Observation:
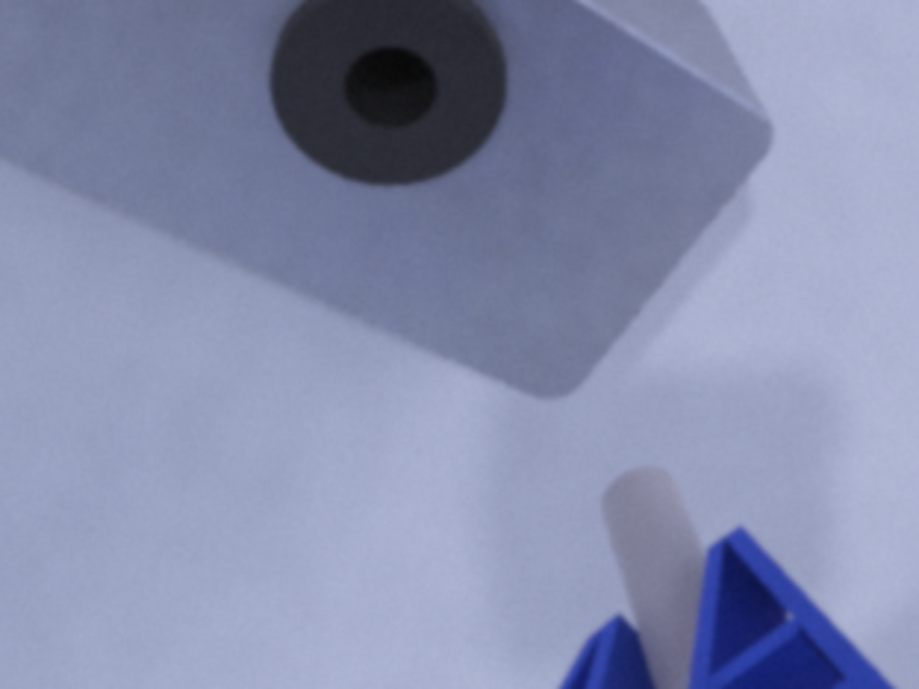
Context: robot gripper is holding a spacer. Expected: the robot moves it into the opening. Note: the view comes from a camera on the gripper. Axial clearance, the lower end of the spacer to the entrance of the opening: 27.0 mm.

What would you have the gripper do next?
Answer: Swing the spacer's rear end 5° left, pivoting on its tip. Move the spacer 18 mm left and 31 mm toward the camera. Then guide it straight in.
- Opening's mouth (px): [391, 87]
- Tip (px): [639, 499]
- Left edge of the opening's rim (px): [344, 92]
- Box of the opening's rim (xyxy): [344, 46, 437, 127]
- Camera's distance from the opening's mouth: 12.4 cm
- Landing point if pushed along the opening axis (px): [602, 325]
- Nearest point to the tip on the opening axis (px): [382, 233]
